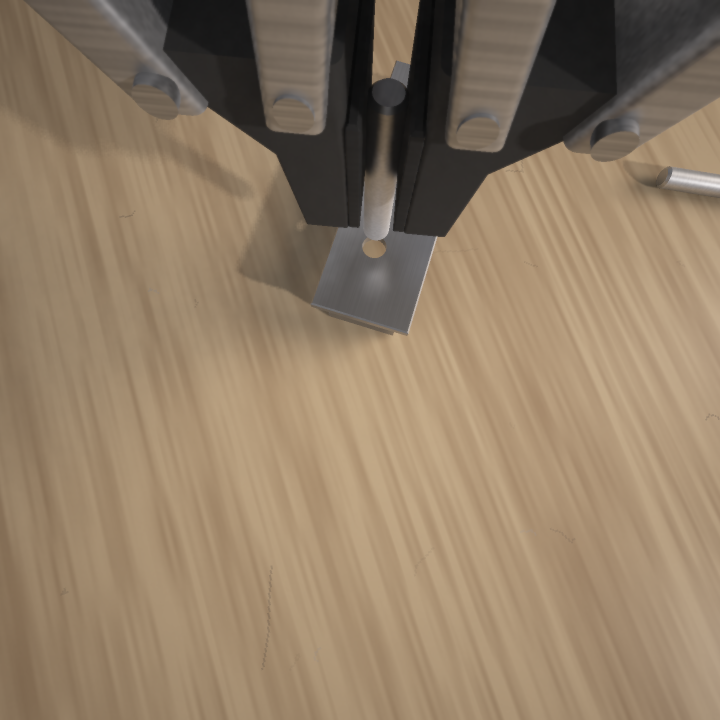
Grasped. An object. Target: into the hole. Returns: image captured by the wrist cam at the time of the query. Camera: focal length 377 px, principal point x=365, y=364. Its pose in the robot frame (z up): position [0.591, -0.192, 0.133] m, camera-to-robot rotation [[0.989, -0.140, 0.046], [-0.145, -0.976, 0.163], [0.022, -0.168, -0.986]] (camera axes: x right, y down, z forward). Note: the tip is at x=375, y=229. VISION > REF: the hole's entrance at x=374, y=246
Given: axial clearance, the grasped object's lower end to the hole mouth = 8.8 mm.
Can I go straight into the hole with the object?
Yes. It's lined up and straight, so push it straight in.

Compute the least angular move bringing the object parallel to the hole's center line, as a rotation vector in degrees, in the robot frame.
[0, 0, 0]

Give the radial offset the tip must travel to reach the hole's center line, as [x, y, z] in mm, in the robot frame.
[0.0, 0.0, 0.0]
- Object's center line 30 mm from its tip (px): x=384, y=136
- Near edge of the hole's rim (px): x=373, y=257
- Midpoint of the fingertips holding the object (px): x=381, y=175
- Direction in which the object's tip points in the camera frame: [-0.02, 0.17, 0.99]
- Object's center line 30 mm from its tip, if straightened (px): x=384, y=136
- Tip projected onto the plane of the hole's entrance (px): x=374, y=246
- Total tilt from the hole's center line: 0°
